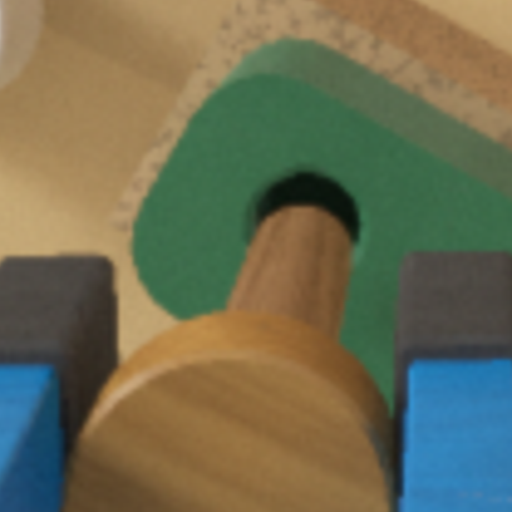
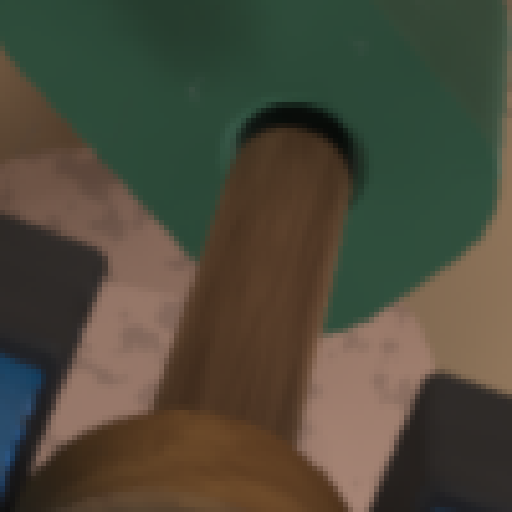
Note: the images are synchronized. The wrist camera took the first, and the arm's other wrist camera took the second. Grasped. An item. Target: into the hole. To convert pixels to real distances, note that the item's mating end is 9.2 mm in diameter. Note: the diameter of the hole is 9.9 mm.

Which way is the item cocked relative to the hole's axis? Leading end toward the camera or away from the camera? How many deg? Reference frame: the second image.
away, 2 degrees

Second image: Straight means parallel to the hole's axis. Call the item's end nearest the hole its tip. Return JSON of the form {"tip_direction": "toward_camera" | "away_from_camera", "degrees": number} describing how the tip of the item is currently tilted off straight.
{"tip_direction": "away_from_camera", "degrees": 2}

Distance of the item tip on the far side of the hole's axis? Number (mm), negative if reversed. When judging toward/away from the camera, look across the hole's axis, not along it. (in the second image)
-1.4

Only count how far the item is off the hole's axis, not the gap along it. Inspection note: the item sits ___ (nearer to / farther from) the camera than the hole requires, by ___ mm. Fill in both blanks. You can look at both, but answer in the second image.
Nearer to, 1.4 mm

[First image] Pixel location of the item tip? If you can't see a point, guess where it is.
(301, 256)

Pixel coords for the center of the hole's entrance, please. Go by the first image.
(306, 227)

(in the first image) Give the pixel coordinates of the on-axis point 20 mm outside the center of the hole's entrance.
(288, 275)

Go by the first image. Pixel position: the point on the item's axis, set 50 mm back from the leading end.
(246, 450)

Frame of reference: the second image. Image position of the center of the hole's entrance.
(293, 164)

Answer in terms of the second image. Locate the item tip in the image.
(289, 185)

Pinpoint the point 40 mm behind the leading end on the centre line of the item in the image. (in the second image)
(215, 457)

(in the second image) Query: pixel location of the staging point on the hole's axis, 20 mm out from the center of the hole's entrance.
(259, 286)

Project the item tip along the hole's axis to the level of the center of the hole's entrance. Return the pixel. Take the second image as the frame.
(299, 149)

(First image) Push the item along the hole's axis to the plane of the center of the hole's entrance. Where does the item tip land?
(306, 241)
